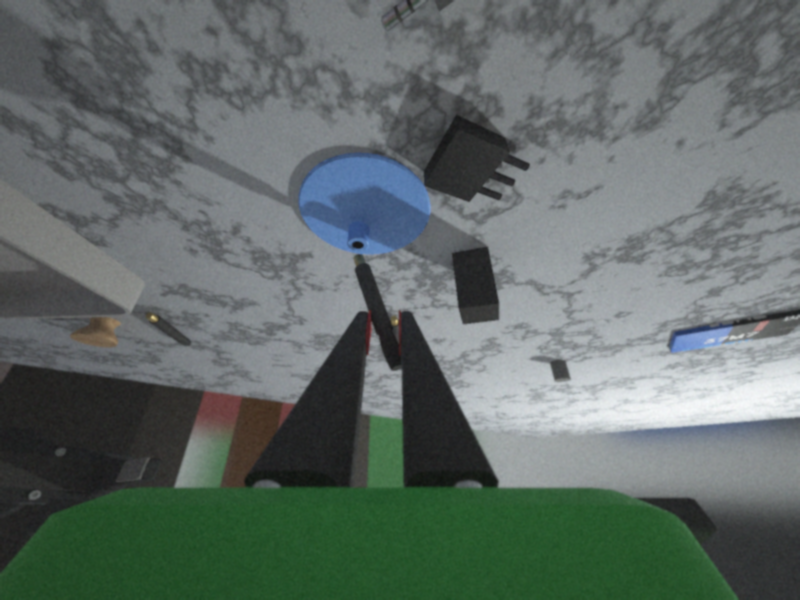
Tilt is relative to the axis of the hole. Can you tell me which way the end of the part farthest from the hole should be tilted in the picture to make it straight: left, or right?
Left

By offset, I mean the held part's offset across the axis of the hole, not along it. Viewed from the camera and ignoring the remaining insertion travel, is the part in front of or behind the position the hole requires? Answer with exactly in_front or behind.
behind

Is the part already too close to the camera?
No

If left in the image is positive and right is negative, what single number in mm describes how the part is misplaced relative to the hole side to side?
-0.8 mm
